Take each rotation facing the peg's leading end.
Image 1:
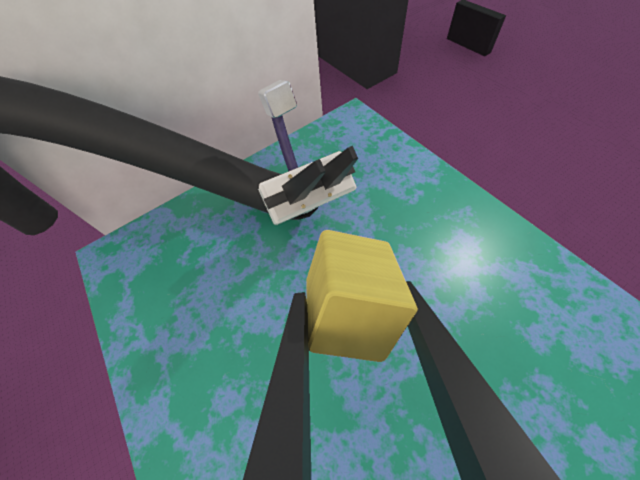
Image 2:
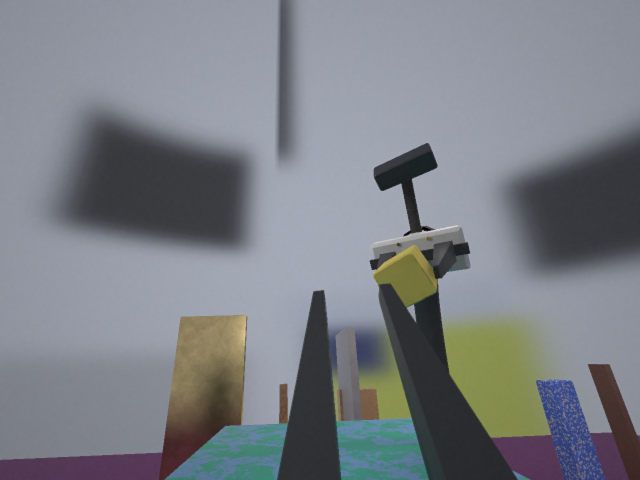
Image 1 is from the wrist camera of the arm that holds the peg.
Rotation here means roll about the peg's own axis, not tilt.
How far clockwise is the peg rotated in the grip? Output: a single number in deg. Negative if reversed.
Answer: -21

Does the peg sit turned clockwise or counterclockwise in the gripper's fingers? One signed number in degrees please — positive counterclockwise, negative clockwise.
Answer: 21
